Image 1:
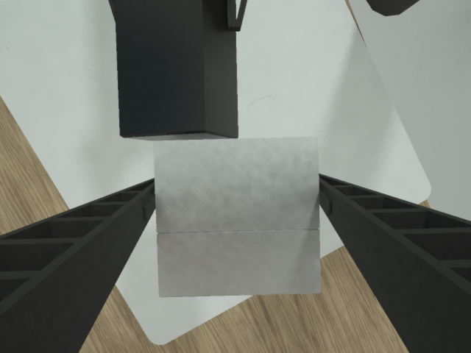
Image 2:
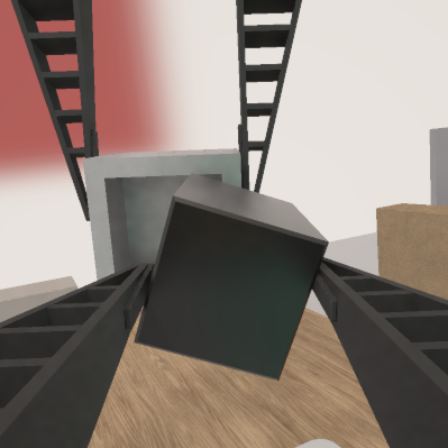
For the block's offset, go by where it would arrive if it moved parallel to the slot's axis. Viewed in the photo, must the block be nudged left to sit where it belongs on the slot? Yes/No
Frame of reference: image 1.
No
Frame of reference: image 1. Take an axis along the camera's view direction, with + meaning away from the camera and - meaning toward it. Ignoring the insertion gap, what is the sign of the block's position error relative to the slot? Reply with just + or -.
+
